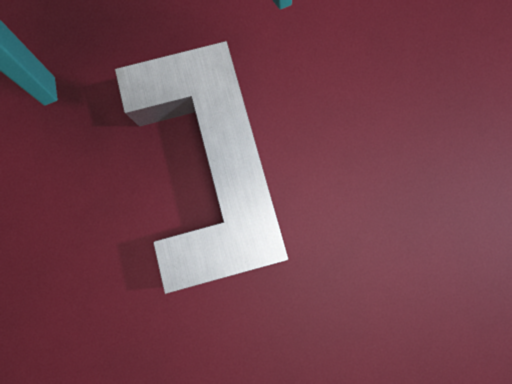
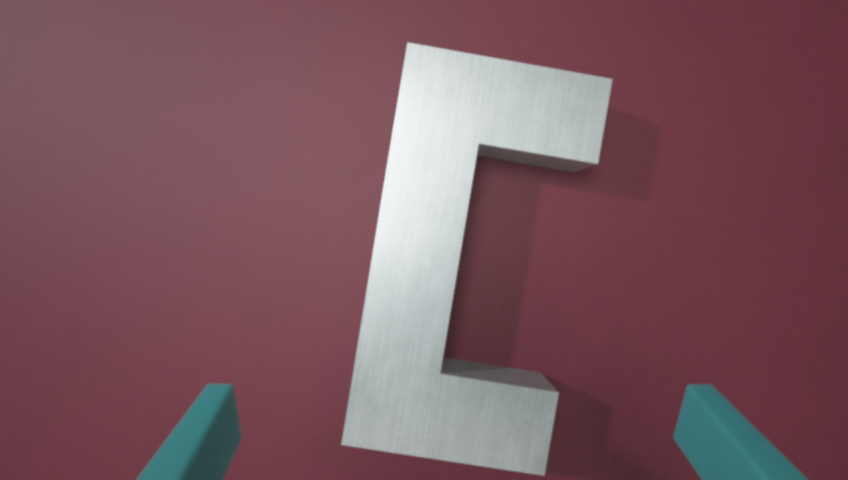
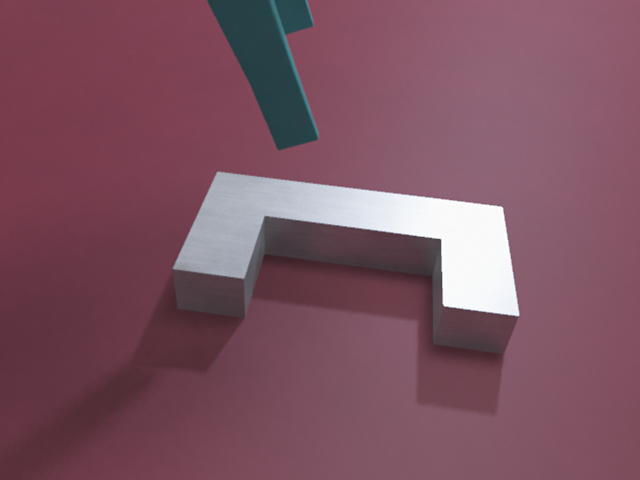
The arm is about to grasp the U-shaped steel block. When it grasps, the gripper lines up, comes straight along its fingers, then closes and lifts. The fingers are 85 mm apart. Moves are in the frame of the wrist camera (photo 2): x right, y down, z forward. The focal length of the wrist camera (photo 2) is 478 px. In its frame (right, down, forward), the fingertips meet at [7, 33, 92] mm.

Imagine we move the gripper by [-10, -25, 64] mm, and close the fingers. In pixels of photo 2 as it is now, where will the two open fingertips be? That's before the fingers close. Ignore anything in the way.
[282, 264] and [544, 266]

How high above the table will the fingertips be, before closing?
24 mm

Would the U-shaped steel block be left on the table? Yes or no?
Yes

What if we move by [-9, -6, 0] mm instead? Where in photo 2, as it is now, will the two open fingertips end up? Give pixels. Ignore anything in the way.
[192, 378] and [635, 379]

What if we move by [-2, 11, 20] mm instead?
[262, 428] and [624, 428]

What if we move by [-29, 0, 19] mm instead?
[143, 383] and [512, 383]

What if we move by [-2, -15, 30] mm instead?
[276, 311] and [609, 313]
